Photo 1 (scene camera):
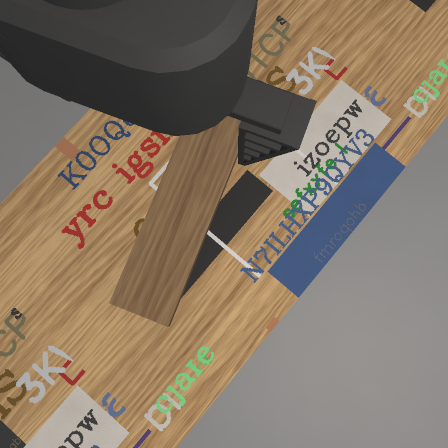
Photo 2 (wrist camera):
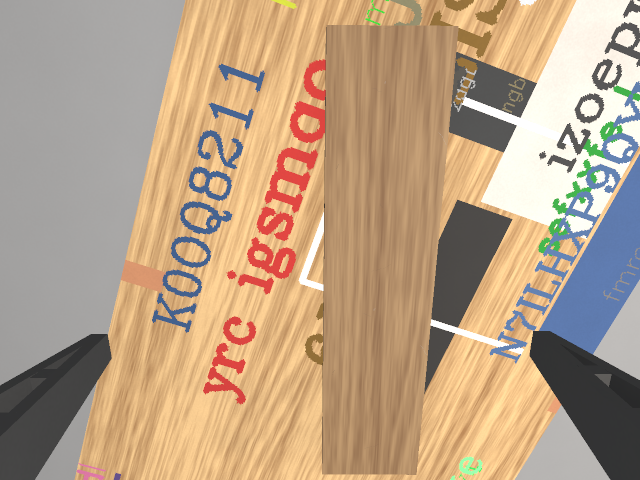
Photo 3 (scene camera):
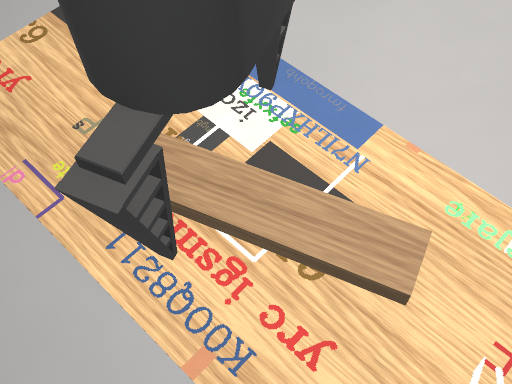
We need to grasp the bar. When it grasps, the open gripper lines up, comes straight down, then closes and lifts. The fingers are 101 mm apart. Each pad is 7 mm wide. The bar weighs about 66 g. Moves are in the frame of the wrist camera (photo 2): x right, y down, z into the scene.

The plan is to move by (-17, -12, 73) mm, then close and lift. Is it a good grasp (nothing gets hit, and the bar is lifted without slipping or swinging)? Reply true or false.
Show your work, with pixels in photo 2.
Open fingertips: (150, 273) and (403, 272)
Their height above the table: 5 mm
Way in: a finger hits the bar at (408, 273).
Answer: false
